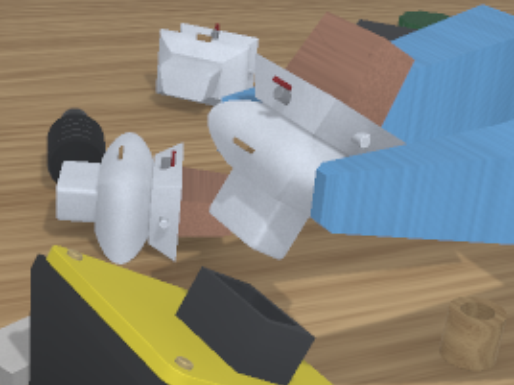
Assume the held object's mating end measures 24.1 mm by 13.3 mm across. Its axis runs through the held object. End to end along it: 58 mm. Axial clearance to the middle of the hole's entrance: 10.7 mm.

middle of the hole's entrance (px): (258, 301)
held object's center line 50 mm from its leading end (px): (352, 63)
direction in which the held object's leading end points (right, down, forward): [-0.51, 0.84, 0.17]
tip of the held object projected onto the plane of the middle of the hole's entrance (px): (225, 274)
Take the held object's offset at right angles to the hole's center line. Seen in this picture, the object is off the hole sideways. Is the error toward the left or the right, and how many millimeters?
Toward the left, 10.3 mm
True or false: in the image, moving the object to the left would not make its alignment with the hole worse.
False
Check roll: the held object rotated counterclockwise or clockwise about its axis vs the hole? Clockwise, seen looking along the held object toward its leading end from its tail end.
clockwise
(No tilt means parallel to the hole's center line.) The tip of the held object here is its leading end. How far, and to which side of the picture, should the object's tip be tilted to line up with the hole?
2° to the right
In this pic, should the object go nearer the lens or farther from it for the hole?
Nearer
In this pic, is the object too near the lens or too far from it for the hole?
Too far
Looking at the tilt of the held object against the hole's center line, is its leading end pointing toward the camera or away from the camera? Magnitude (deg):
toward, 1 degree
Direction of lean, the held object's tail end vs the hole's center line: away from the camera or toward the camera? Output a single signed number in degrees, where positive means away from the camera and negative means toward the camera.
+1
